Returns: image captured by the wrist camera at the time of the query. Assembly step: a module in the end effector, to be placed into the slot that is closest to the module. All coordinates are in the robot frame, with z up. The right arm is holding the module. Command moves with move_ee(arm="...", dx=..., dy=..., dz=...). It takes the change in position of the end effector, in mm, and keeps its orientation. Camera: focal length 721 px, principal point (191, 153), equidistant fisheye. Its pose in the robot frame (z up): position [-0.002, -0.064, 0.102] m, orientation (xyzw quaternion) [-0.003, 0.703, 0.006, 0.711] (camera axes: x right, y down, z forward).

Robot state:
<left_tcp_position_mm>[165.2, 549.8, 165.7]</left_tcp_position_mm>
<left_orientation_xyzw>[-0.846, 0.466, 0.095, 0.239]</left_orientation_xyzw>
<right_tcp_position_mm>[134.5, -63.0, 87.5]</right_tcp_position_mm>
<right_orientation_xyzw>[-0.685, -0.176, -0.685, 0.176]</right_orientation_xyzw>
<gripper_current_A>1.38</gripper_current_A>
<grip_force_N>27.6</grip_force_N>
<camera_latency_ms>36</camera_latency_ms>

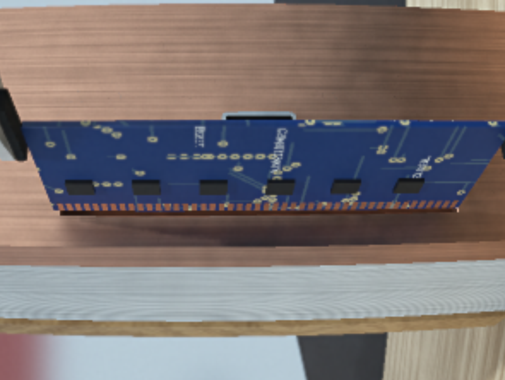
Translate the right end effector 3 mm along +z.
move_ee(arm="right", dx=0.0, dy=0.0, dz=3.0)

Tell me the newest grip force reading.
27.6 N
